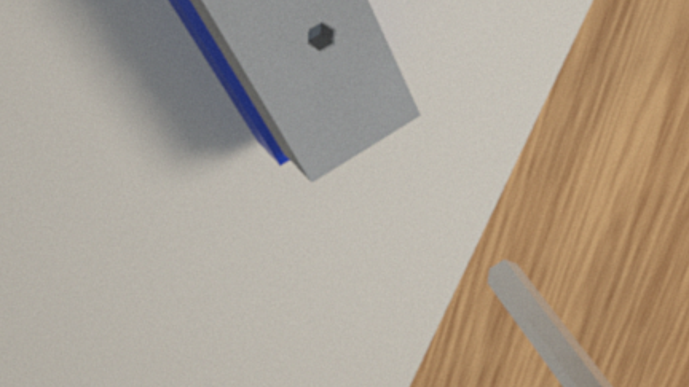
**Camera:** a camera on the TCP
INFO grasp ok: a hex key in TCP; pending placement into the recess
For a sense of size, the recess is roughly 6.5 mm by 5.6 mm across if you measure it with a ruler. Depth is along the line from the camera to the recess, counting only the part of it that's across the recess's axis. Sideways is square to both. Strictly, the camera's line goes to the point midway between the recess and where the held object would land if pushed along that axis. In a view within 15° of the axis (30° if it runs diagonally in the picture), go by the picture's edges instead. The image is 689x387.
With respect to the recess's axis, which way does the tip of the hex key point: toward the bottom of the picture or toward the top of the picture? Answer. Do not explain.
up

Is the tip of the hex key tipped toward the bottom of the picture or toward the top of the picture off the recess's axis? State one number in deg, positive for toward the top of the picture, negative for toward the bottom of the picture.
7
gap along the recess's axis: 84.3 mm
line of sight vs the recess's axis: 30°
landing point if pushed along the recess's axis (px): (292, 80)
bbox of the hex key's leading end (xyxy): [486, 258, 515, 285]
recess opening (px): (321, 37)
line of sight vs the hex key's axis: 45°

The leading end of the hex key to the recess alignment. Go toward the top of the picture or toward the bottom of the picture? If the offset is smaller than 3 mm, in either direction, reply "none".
up

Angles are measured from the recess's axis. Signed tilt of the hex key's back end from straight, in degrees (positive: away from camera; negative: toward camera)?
-3°

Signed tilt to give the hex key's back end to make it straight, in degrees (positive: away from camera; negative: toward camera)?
+3°
